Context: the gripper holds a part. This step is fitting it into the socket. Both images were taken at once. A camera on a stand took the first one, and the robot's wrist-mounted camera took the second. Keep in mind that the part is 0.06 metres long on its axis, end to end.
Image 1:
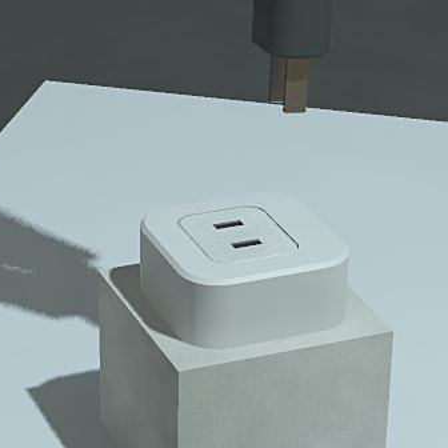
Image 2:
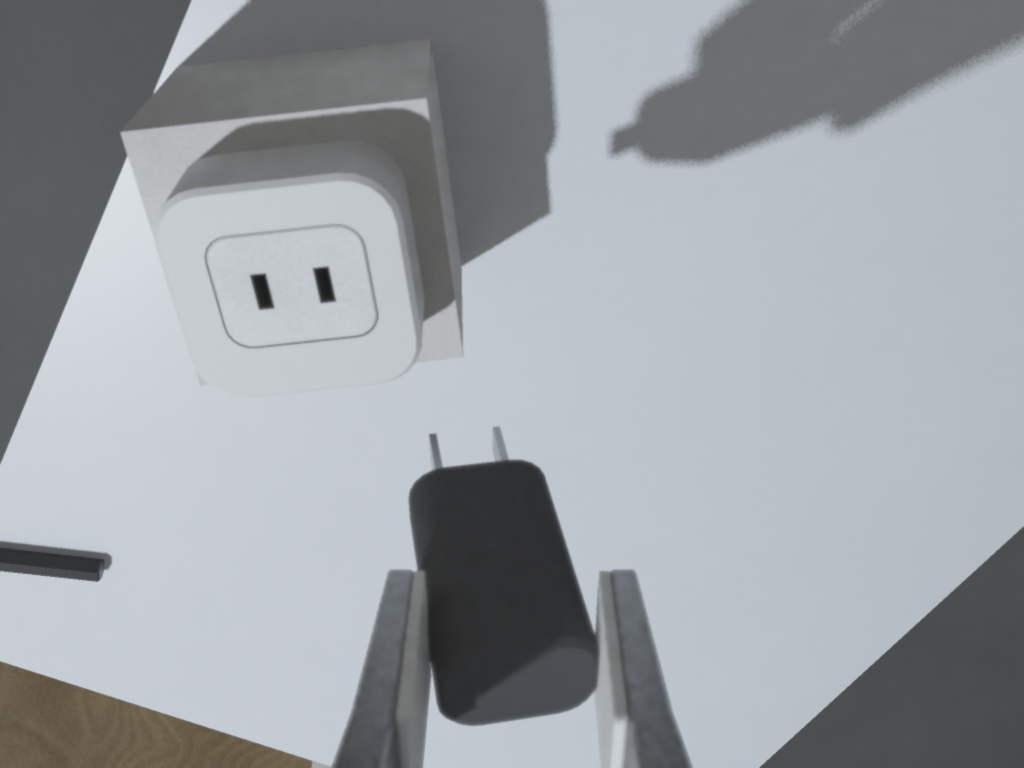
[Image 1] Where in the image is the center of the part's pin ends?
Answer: [287, 107]
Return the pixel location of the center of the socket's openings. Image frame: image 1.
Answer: [237, 234]
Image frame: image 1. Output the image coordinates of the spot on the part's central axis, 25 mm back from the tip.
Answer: [292, 18]
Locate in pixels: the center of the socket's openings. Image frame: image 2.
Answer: [293, 288]
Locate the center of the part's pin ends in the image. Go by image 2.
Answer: [464, 441]
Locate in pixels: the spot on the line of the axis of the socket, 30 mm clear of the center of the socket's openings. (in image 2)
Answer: [270, 365]
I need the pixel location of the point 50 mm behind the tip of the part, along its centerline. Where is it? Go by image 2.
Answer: [509, 637]
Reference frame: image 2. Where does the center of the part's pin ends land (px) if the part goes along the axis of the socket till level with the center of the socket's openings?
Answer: [463, 386]
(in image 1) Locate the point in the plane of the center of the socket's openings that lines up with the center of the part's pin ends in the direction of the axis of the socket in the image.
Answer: [284, 174]
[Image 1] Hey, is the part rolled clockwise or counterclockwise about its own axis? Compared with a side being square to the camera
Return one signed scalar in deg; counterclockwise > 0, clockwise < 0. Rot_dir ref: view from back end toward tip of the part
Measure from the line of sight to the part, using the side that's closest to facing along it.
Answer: 19
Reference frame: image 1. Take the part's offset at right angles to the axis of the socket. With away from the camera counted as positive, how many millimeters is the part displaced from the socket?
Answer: 39.8 mm
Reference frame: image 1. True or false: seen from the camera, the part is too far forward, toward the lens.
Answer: False
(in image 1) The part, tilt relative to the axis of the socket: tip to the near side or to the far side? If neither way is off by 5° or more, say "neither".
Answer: near side
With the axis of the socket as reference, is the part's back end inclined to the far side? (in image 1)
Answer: yes
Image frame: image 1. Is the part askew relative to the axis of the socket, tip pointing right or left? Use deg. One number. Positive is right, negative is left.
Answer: -1
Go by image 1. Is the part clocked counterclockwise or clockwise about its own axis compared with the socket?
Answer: clockwise
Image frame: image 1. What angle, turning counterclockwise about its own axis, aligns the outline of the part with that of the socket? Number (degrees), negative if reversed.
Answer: 5
